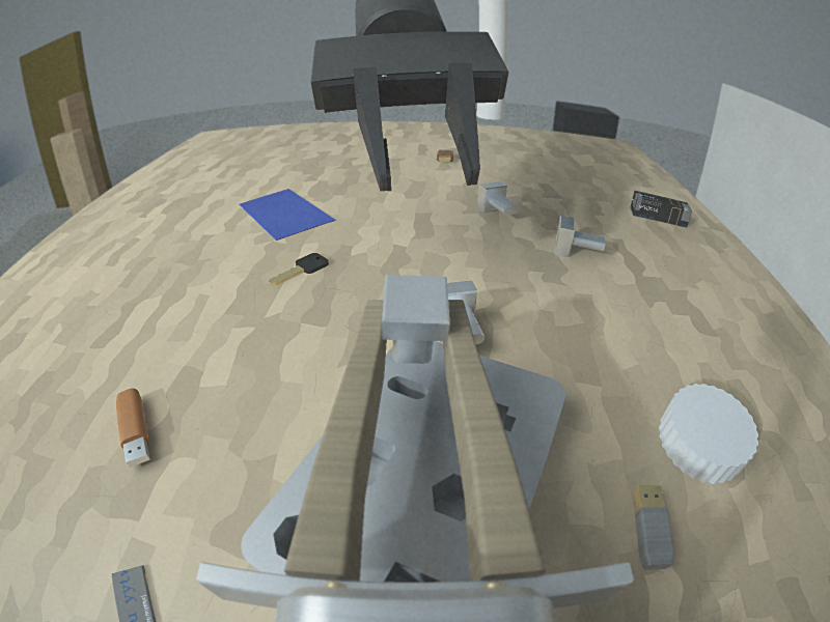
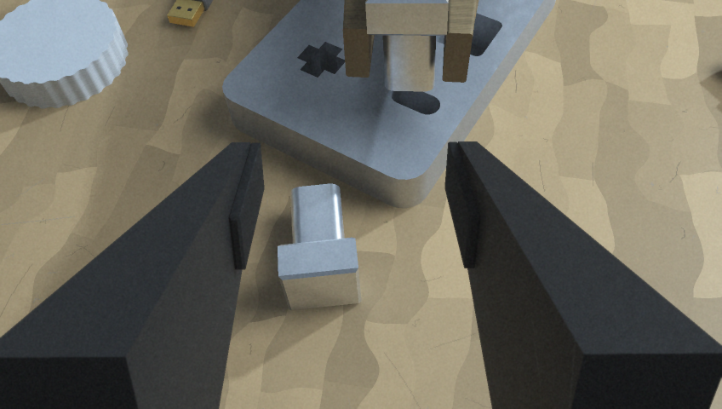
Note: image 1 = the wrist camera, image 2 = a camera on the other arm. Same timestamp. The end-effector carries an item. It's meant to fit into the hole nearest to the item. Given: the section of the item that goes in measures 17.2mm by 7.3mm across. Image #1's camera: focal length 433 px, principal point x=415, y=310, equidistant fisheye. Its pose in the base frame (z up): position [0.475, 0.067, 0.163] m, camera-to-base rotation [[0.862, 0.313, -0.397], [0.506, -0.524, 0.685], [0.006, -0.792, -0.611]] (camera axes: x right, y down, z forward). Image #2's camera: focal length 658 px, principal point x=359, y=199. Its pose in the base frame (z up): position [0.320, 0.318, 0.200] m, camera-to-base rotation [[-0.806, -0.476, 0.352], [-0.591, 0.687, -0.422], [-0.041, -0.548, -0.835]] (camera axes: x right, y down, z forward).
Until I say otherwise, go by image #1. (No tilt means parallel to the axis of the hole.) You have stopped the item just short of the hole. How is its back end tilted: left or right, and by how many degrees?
Right, 2°

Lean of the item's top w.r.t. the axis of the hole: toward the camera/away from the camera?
Toward

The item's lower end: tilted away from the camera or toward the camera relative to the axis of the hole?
Away

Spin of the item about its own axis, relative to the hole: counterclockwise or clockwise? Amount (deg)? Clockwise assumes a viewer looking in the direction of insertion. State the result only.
Counterclockwise, 26°

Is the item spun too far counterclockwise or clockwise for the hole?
Counterclockwise

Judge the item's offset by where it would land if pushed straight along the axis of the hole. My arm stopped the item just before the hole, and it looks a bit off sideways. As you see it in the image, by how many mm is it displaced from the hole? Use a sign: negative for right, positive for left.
-2.2 mm

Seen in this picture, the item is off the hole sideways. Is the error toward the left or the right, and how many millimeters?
Toward the right, 2.2 mm

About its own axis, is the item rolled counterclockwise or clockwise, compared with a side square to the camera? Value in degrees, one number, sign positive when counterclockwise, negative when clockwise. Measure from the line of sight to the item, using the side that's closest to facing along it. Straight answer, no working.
3

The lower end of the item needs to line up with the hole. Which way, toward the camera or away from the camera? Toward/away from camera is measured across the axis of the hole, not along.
Toward

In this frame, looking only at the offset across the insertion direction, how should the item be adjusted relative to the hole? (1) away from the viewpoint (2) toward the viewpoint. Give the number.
2
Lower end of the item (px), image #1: x=412, y=356
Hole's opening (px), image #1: x=407, y=387
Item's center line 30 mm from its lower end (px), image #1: x=415, y=311
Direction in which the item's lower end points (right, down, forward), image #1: [-0.04, 0.66, 0.75]
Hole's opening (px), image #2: x=415, y=99
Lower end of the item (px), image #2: x=409, y=84
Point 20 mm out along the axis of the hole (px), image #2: x=417, y=59
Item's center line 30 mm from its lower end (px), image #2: x=409, y=5
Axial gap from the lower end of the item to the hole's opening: 13.8 mm
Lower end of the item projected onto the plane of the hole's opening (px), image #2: x=408, y=111
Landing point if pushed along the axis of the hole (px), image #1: x=412, y=378

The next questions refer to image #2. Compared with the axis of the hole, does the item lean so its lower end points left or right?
Right

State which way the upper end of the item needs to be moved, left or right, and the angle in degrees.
Right, 2 degrees
